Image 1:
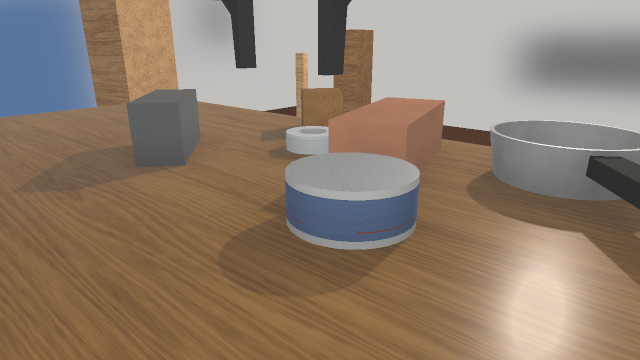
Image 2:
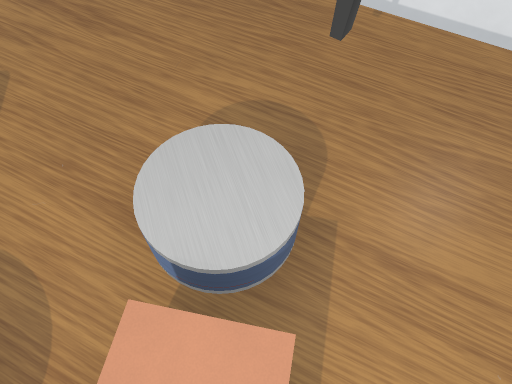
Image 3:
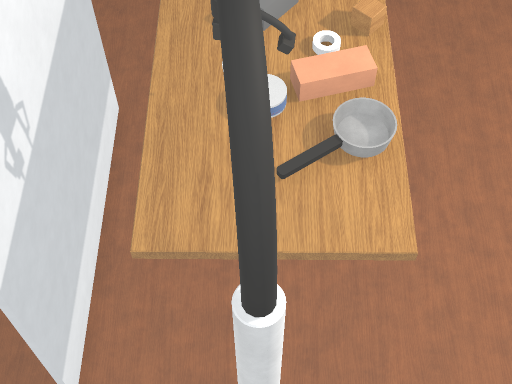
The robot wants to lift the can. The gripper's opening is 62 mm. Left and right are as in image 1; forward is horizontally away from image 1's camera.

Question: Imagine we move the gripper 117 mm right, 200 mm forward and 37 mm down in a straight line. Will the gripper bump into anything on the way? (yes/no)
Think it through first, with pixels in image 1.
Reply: Path of the gripper's tip: (283, 70) to (423, 96)
Height above the table: 99 mm to 62 mm
Nothing is in the way.
Answer: no
